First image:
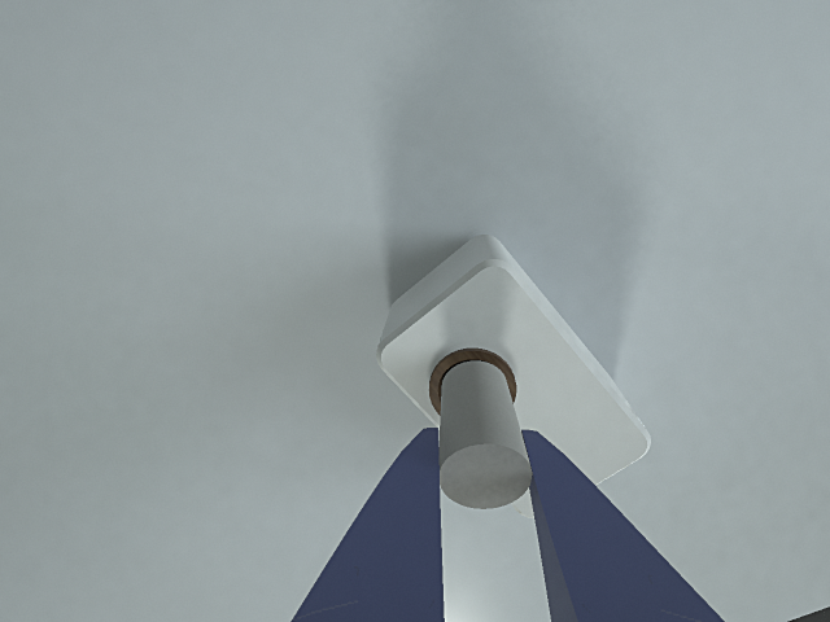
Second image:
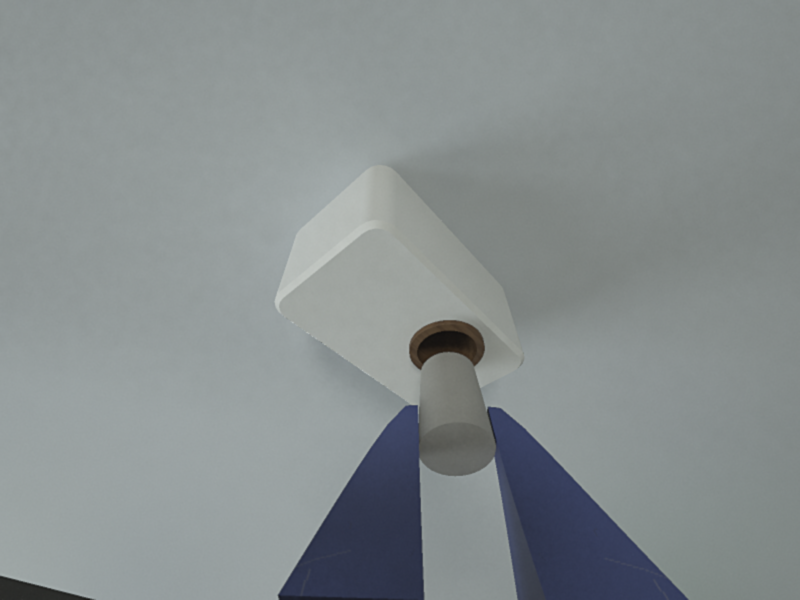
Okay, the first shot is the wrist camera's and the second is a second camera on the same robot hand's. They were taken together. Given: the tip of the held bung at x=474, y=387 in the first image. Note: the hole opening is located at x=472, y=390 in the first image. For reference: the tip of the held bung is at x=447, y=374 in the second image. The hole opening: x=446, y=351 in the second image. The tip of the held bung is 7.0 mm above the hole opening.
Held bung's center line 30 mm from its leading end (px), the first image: x=482, y=457
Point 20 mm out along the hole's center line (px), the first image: x=475, y=422
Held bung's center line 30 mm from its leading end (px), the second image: x=454, y=433
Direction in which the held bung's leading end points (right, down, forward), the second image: [0.03, -0.50, 0.86]
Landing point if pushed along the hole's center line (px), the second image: x=446, y=360
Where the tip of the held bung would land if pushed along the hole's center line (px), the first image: x=473, y=377
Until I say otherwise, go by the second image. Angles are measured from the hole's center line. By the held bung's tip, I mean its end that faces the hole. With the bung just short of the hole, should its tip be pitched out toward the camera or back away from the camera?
Out toward the camera
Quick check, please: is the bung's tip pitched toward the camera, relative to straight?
No
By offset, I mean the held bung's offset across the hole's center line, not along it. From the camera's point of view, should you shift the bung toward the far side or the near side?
The near side
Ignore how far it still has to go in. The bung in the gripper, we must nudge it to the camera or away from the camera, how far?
To the camera, 5.0 mm.
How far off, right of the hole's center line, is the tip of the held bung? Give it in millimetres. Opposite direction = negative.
-0.7
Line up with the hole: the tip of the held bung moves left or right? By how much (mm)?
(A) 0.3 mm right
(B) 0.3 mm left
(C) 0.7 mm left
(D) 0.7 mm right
D
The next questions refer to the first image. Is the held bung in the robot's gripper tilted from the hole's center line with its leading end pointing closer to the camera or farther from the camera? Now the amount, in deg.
Closer, 11°
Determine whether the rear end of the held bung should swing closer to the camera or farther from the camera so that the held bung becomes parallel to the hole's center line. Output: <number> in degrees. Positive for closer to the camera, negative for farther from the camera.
11
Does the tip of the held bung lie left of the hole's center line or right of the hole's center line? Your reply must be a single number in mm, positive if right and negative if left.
0.7
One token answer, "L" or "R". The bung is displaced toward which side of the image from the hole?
R
